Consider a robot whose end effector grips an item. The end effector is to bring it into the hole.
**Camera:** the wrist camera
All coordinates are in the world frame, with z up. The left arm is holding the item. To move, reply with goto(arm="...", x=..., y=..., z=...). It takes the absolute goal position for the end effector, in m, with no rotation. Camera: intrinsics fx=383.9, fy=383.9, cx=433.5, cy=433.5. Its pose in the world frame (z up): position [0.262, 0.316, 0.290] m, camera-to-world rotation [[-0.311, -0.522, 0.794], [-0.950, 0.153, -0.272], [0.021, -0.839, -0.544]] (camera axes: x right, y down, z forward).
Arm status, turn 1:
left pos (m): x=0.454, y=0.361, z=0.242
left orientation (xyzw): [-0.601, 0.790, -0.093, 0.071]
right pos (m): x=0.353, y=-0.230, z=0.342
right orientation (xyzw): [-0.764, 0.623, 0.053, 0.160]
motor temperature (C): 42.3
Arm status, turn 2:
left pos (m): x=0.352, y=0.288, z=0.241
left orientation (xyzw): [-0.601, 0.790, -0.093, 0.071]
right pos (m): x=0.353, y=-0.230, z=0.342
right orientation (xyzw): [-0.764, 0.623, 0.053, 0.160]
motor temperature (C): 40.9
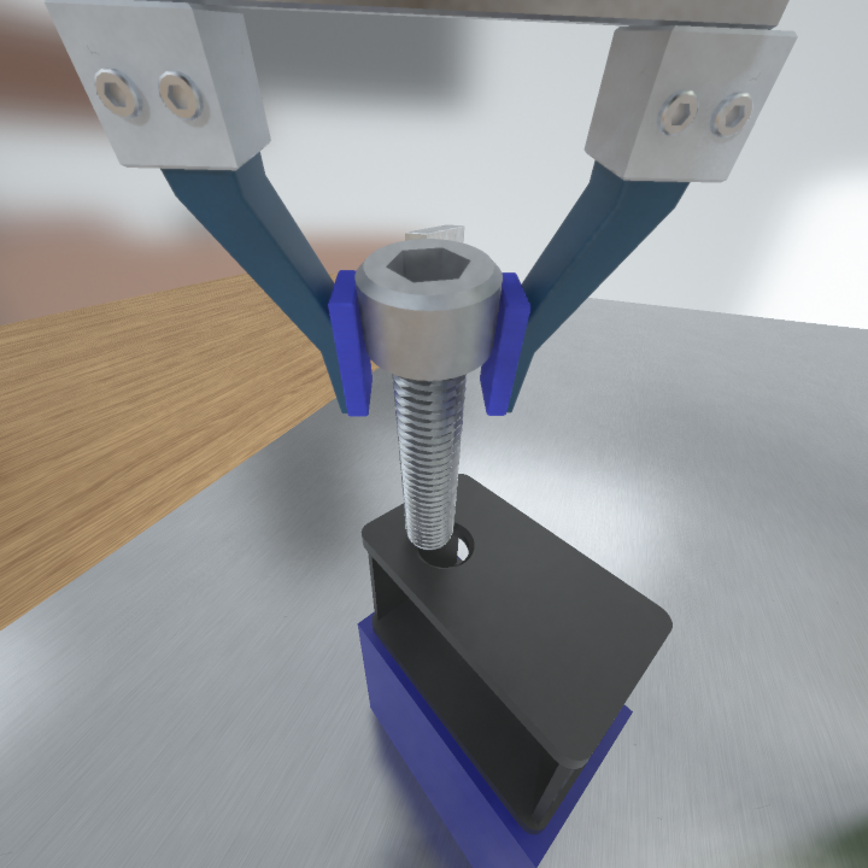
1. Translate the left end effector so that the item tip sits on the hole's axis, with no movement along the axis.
goto(arm="left", x=0.345, y=0.284, z=0.241)
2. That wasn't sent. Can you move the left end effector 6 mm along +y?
goto(arm="left", x=0.352, y=0.294, z=0.241)
